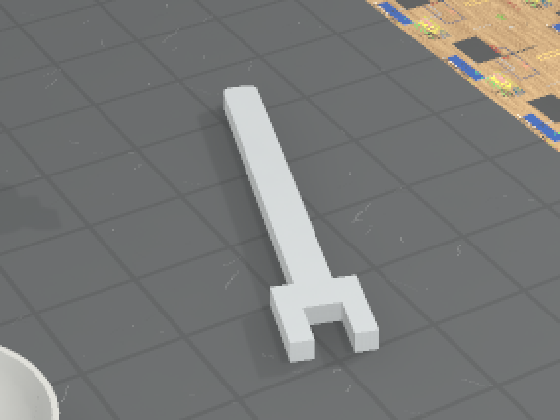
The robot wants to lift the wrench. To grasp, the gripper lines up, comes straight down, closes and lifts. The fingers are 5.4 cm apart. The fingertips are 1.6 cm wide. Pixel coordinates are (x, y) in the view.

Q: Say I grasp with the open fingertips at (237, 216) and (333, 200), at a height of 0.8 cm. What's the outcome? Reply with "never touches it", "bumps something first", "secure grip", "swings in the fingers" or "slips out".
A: secure grip
